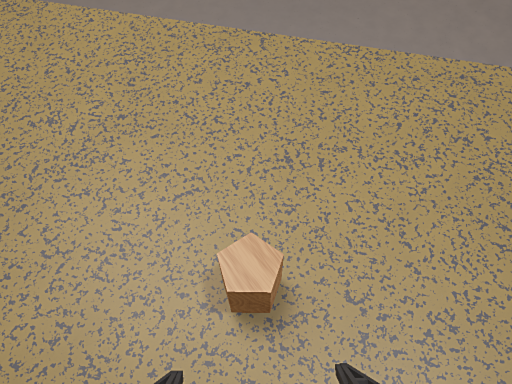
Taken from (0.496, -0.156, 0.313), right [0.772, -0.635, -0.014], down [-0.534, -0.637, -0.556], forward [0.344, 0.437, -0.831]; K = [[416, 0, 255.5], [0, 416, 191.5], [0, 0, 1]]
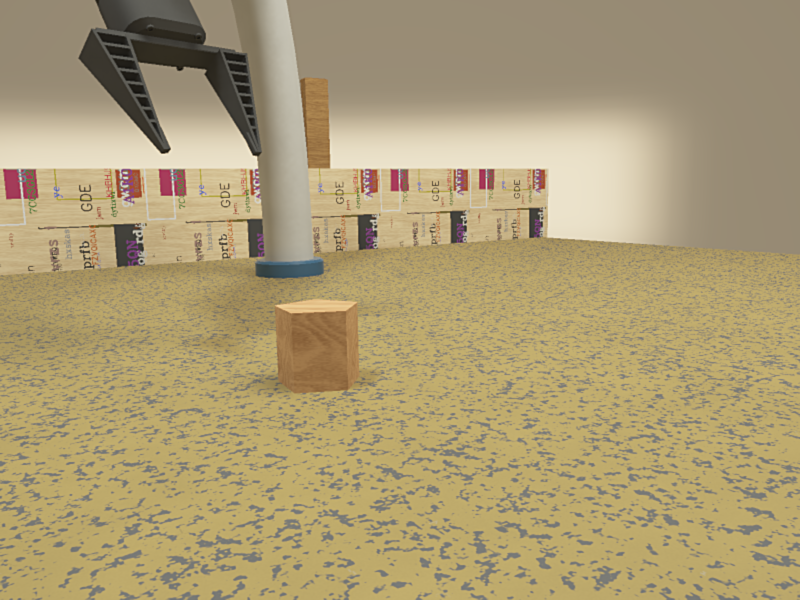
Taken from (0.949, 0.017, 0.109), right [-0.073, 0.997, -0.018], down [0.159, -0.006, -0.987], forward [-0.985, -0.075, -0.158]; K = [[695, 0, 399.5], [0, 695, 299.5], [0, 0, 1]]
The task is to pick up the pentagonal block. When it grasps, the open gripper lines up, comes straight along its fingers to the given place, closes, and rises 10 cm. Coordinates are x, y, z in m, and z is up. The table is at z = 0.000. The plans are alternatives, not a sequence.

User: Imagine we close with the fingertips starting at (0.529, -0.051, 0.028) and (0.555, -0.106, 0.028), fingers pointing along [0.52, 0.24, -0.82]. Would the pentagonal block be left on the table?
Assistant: Yes.

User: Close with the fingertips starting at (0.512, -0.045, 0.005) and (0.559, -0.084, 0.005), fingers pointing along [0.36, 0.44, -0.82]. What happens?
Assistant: The fingers miss it, and close on air.

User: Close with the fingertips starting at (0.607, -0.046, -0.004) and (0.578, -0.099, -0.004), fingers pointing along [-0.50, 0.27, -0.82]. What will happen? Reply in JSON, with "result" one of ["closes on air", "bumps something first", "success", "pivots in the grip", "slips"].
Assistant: {"result": "bumps something first"}

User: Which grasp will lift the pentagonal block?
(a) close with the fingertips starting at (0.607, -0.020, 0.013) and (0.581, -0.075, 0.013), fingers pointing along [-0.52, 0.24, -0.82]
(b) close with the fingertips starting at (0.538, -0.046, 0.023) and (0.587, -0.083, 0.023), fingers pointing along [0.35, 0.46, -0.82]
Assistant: (b)

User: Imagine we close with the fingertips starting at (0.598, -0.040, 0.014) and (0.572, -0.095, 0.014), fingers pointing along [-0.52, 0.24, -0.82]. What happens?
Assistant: A finger catches its edge, and pushes it aside.
